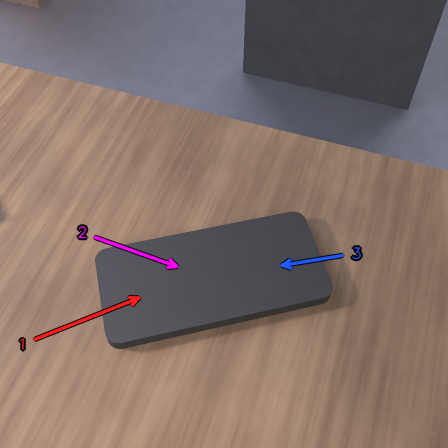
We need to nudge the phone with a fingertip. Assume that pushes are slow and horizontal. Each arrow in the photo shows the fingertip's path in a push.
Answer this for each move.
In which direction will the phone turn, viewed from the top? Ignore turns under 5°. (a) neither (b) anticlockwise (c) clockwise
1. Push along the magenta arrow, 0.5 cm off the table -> b
